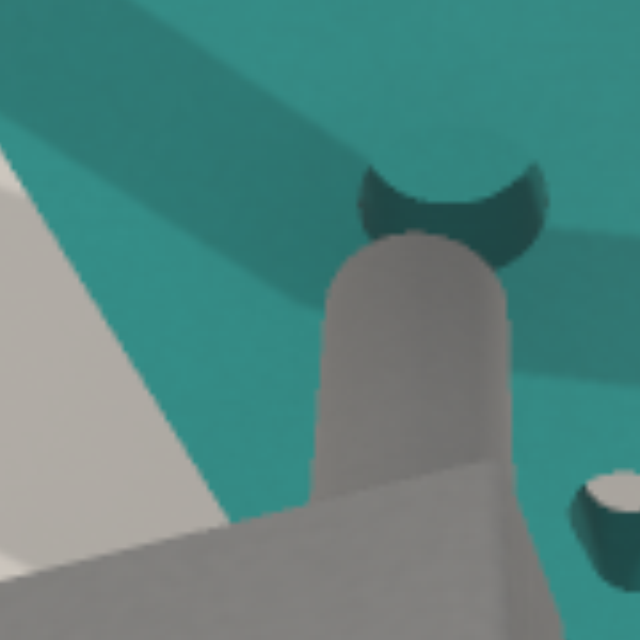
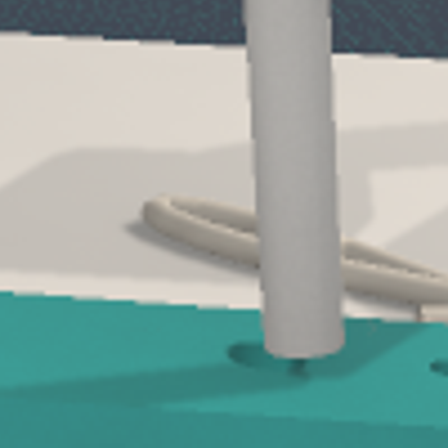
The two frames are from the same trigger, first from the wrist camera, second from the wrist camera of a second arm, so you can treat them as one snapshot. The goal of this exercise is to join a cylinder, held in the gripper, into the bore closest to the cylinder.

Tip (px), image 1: (416, 315)
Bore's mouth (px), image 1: (453, 202)
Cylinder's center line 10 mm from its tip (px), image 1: (414, 419)
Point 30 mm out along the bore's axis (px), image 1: (472, 635)
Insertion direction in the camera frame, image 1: [0.02, -0.47, 0.88]
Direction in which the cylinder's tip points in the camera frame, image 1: [0.05, -0.32, 0.95]
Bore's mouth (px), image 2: (266, 356)
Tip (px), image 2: (304, 345)
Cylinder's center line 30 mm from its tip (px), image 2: (290, 66)
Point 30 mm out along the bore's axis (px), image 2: (295, 84)
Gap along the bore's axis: 3 mm
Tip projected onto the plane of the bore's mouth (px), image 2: (301, 369)
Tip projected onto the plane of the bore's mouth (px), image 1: (415, 280)

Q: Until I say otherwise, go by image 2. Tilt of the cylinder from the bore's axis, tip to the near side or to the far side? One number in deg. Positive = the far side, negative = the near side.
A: -1

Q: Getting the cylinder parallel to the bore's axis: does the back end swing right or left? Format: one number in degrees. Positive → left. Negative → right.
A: -9

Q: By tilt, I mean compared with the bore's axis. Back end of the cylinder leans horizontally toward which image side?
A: Left

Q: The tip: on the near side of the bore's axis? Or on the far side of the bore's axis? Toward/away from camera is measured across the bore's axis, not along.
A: Near side

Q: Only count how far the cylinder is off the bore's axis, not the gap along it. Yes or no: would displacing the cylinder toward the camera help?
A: No
